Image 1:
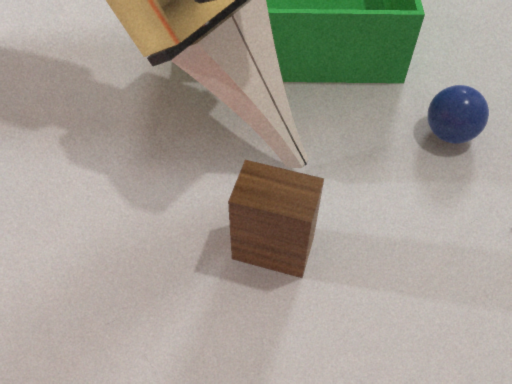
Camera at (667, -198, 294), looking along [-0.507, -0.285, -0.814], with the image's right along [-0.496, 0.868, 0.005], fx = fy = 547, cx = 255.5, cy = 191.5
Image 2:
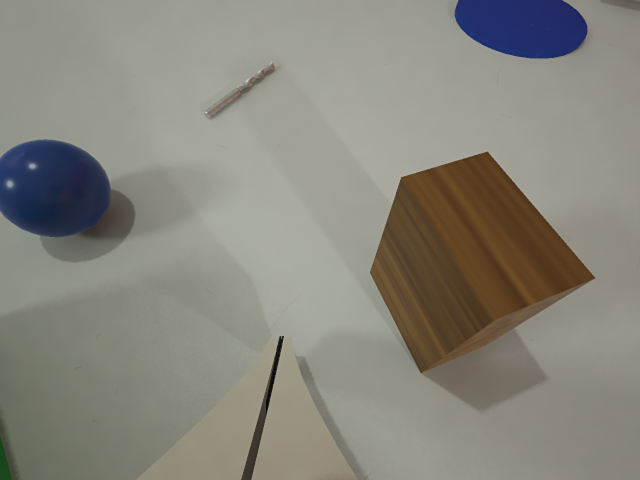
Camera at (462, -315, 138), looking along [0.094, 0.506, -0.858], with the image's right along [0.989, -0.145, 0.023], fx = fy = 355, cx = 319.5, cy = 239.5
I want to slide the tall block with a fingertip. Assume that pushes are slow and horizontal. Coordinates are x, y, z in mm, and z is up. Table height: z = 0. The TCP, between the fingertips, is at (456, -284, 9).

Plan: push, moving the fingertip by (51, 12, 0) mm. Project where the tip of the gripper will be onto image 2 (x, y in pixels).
(412, 305)

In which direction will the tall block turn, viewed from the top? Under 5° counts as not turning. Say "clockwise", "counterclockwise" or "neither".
neither

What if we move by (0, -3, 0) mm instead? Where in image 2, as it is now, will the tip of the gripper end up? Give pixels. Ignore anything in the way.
(282, 364)
